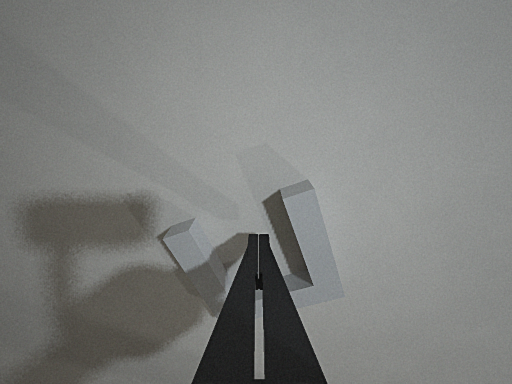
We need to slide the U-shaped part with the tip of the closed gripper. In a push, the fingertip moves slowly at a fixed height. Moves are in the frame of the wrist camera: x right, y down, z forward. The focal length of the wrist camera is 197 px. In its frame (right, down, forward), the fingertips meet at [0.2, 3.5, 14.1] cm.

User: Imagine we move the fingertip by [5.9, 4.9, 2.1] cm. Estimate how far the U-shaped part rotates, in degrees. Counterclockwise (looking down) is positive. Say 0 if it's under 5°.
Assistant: -17
